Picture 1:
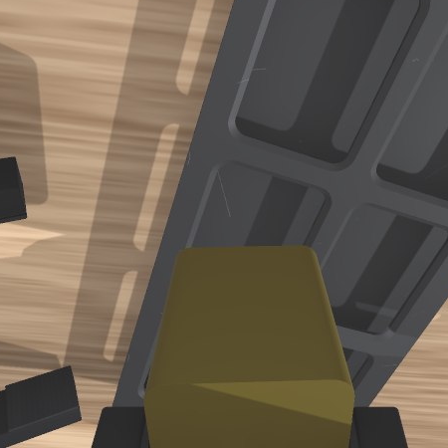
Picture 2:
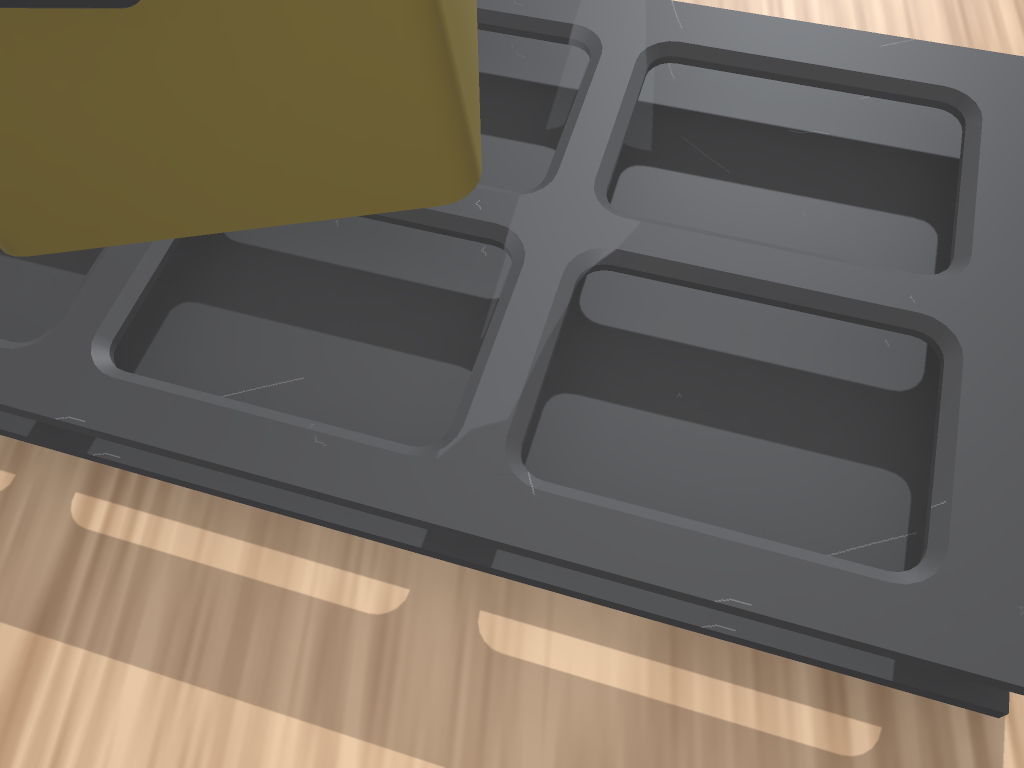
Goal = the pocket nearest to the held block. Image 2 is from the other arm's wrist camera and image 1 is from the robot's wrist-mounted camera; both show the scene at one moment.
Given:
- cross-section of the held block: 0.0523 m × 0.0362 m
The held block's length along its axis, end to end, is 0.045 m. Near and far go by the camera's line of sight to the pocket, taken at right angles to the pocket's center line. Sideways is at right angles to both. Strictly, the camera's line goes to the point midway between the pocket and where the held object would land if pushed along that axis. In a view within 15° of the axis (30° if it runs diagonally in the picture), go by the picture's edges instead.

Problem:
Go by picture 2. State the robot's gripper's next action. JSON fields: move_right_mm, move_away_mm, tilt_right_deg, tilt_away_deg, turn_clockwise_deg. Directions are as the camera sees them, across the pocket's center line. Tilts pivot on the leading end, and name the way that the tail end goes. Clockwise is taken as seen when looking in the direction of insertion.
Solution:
{"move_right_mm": -1.4, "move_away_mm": 1.3, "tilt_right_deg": 4, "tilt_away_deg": -3, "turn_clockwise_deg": 19}
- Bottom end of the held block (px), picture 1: [247, 328]
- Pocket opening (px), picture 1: [249, 244]
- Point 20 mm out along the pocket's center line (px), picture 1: [249, 282]
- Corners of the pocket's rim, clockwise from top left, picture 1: [220, 162], [330, 195], [273, 312], [177, 287]
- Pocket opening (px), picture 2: [312, 297]
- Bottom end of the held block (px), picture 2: [248, 107]
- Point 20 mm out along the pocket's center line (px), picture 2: [275, 207]
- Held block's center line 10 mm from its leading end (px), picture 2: [211, 33]
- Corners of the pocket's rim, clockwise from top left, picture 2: [207, 172], [519, 239], [439, 449], [93, 358]
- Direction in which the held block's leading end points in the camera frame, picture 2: [0.13, 0.50, 0.85]
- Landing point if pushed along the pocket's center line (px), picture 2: [324, 300]
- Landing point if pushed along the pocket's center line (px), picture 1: [247, 248]
